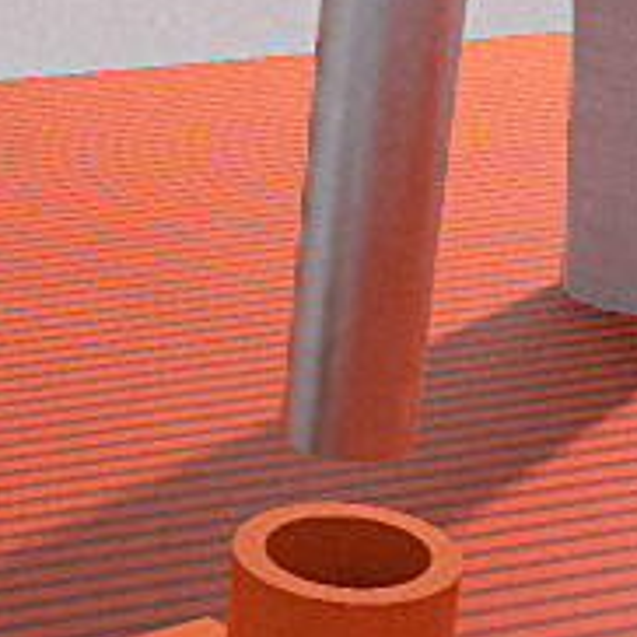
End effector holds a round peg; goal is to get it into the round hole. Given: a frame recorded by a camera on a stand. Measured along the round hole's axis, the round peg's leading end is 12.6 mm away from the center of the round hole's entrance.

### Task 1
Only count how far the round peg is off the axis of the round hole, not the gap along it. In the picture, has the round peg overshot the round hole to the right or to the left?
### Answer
It has overshot to the left.

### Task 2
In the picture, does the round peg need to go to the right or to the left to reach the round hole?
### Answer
It needs to go to the right.

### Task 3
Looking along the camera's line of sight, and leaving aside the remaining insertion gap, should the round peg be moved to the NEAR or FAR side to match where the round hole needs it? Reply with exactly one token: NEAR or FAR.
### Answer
NEAR

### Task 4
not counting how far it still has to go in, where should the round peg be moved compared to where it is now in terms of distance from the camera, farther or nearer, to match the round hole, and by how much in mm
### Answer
nearer, 5 mm
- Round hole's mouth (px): (348, 551)
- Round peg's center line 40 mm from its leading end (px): (383, 95)
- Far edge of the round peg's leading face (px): (350, 406)
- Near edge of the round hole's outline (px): (344, 588)
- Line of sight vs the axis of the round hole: 65°
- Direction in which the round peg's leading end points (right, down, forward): [-0.07, 0.89, 0.46]
